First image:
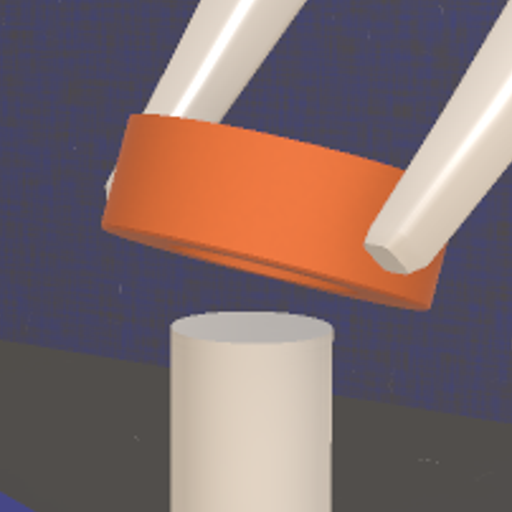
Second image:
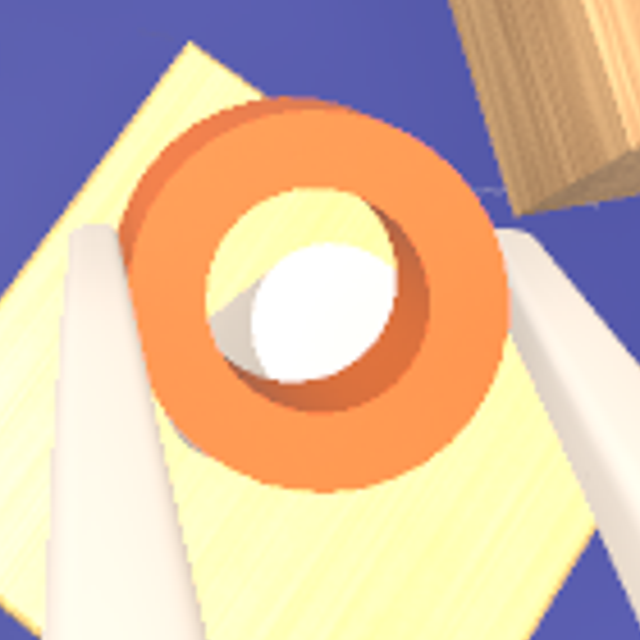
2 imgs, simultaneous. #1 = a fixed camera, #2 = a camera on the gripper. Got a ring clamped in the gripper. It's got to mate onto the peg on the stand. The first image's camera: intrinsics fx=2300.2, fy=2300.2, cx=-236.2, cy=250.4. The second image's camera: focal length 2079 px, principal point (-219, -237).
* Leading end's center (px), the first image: (262, 269)
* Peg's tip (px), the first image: (251, 326)
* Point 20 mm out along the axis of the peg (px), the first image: (252, 124)
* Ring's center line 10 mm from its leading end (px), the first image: (288, 167)
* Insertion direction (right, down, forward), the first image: [0.03, 0.99, 0.17]
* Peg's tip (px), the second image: (338, 330)
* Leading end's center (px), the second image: (290, 275)
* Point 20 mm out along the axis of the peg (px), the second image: (392, 299)
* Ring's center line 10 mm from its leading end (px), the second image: (315, 298)
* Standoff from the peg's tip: 6.9 mm
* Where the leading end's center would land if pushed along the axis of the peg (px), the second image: (275, 286)
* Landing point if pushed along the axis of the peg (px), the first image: (261, 340)

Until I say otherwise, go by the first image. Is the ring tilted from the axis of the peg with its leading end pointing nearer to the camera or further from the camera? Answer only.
Nearer

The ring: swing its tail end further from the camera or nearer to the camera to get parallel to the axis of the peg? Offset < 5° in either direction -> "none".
Nearer

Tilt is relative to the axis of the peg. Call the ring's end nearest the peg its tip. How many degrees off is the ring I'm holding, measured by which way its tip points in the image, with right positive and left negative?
-14°

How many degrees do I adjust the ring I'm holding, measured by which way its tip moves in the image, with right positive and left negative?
14°

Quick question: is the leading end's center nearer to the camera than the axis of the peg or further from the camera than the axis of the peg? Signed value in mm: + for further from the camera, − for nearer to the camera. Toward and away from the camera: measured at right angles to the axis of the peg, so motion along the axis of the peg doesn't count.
-6.5

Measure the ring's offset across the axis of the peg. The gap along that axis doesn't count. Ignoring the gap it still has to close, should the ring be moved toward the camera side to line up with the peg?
No
